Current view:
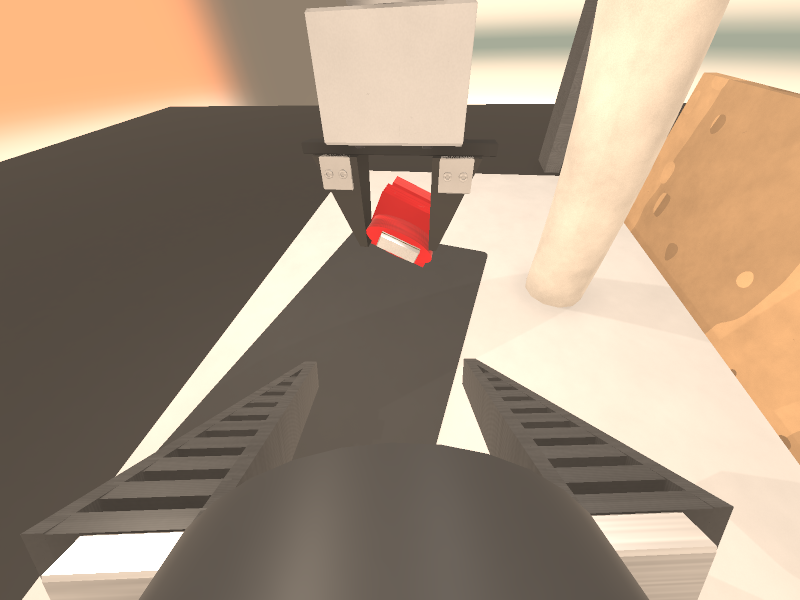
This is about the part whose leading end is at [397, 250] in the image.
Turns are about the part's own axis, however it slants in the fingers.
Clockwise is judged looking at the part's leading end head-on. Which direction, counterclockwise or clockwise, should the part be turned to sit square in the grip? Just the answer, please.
counterclockwise
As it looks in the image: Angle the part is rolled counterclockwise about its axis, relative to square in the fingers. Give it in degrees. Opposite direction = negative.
-24
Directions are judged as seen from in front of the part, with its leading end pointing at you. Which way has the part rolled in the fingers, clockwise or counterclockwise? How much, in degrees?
24° clockwise
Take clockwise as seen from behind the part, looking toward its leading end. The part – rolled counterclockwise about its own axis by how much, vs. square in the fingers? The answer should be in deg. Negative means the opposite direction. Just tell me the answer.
24
